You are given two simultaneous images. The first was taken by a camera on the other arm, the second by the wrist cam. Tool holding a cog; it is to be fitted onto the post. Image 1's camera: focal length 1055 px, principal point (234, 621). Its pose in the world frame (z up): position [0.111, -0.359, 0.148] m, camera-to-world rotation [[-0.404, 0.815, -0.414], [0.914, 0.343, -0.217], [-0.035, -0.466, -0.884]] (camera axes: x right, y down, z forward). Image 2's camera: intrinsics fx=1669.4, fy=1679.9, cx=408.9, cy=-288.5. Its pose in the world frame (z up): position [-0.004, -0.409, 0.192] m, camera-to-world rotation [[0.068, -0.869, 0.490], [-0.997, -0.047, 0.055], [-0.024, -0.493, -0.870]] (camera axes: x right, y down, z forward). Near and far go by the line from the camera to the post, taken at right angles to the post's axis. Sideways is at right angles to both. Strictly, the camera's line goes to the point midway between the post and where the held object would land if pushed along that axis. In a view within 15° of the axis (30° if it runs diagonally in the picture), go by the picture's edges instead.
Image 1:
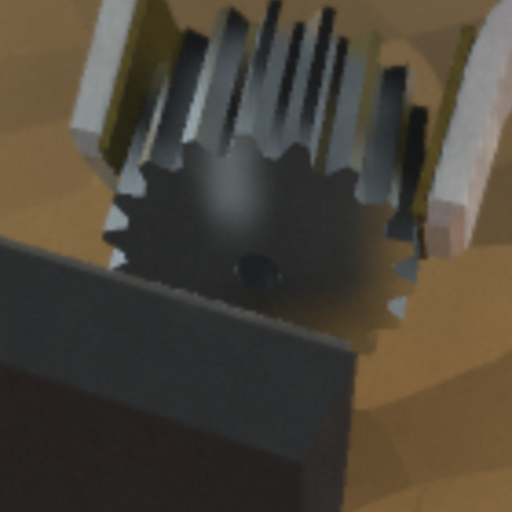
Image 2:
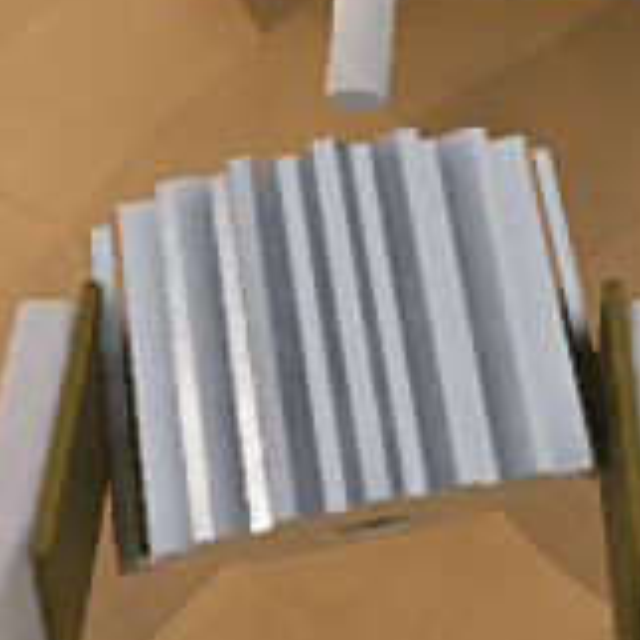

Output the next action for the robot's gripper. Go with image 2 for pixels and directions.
Tilt the cog's tail end 14.3 degrees left, pivoting on its leading end. Shift the cog 1.9 mm right and 0.9 mm away from the camera. Then guide it straight on.
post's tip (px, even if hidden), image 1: (212, 327)
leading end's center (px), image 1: (257, 272)
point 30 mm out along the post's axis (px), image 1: (311, 160)
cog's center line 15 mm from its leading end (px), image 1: (276, 184)
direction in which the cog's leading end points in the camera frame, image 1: [-0.17, 0.87, -0.46]
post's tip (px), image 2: (356, 99)
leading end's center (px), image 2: (323, 205)
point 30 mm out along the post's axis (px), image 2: (321, 507)
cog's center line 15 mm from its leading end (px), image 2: (355, 409)
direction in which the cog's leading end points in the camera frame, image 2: [-0.18, -0.85, 0.49]
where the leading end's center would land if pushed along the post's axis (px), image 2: (333, 94)
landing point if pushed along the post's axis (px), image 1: (226, 325)
